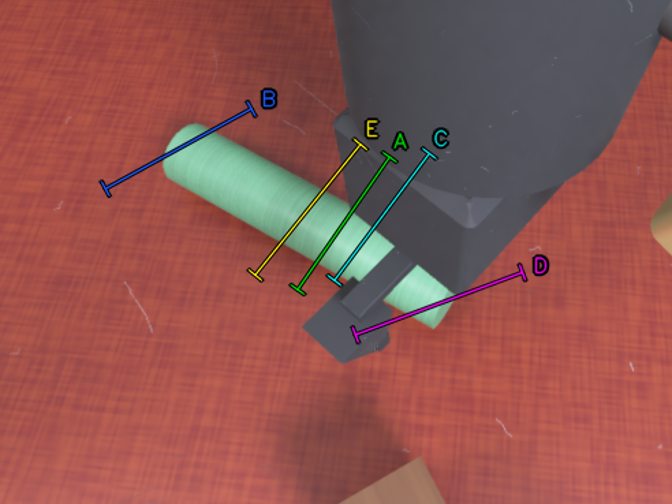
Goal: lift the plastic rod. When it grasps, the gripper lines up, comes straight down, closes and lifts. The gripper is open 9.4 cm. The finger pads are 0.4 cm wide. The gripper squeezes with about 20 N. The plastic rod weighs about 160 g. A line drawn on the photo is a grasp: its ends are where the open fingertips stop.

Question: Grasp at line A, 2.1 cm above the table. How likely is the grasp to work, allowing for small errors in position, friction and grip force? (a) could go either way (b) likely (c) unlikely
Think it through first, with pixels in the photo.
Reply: Open fingertips: (297, 289) and (389, 157)
Way in: clear.
The fingers overlap it by 1.6 cm from their tips.
Width at the pads: 3.6 cm
Once gripped, the pads press on it about 10° from head-on.
Weight: about 160 g
Center of mass: (311, 221), 1.7 cm horizontally from the middle of where it's gripped
The pads can hold that.
Answer: b
